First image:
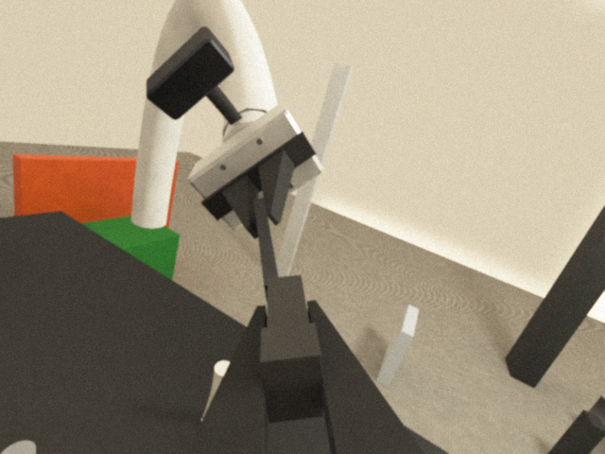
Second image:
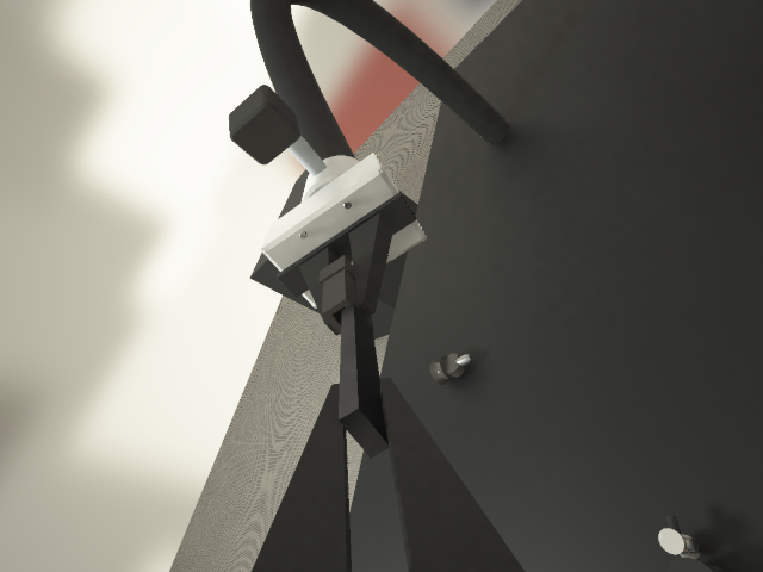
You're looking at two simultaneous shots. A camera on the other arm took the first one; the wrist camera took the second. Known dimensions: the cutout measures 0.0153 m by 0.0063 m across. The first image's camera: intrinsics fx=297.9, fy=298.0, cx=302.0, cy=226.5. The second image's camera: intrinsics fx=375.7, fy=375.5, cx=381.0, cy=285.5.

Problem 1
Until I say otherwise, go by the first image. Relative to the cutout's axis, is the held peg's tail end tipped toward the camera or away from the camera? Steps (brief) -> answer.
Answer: Leading end at [273, 297]
50 mm back along its center line: [263, 229]
If it were straight, that would be at [272, 241]
The difference has a component of 13.4 px toward the camera
At about 1.65 px/mm, that's 13.4 / 1.65 = 8.1 mm
Its tail end leans asin(8.1 / 50) = 9° that way, so its leading end points away from the camera
So: toward
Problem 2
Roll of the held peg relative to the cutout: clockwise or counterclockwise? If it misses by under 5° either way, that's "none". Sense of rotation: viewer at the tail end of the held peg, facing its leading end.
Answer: none
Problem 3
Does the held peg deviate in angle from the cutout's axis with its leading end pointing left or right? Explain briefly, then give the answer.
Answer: Leading end at [273, 297]
50 mm back along its center line: [263, 229]
If it were straight, that would be at [272, 241]
The difference has a component of 8.1 px left
At about 1.84 px/mm, that's 8.1 / 1.84 = 4.4 mm
Its tail end leans asin(4.4 / 50) = 5° that way, so its leading end points right
So: right
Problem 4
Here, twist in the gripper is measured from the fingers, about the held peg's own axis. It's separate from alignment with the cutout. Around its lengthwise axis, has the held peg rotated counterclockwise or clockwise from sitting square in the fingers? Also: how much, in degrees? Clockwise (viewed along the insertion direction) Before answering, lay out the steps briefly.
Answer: Across its leading end, its midline runs from [266, 299] to [281, 296]
Square in the fingers, that would run from [267, 301] to [280, 294]
So it's rolled about 28° counterclockwise
So: counterclockwise, 28°
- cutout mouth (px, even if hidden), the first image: [286, 299]
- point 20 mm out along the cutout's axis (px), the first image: [283, 272]
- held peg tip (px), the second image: [357, 319]
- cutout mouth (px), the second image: [348, 323]
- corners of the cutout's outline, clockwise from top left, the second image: [332, 315], [344, 308], [364, 330], [352, 337]
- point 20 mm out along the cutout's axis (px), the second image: [350, 352]
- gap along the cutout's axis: 1.8 mm
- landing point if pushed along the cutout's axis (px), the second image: [357, 317]
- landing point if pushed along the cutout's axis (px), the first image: [273, 300]
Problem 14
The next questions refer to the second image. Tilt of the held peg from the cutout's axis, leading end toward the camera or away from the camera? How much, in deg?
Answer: away, 11°
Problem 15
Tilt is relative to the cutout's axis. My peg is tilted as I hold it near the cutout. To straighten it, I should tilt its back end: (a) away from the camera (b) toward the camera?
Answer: a
